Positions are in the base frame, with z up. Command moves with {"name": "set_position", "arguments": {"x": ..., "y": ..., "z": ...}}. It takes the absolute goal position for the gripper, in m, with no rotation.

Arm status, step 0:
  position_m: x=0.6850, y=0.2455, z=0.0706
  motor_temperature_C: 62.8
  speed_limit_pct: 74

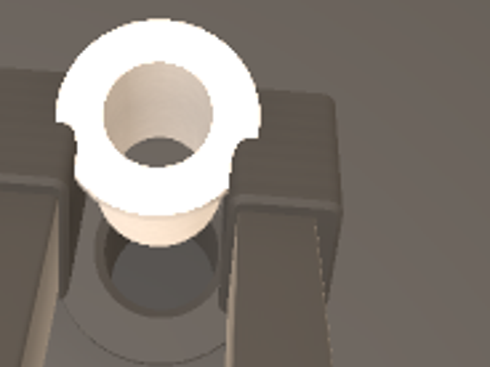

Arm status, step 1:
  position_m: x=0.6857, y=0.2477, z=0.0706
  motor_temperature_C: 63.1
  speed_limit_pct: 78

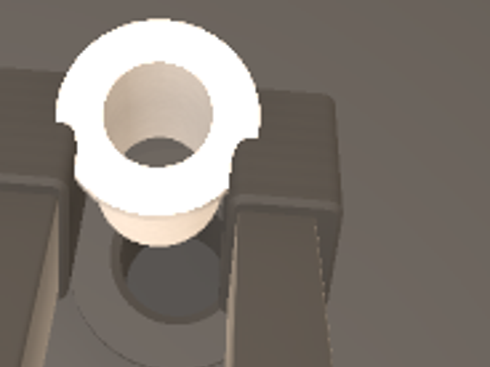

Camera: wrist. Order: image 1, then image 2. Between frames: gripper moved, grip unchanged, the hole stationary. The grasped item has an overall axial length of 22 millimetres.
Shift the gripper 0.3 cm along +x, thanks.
{"name": "set_position", "arguments": {"x": 0.6887, "y": 0.2477, "z": 0.0706}}
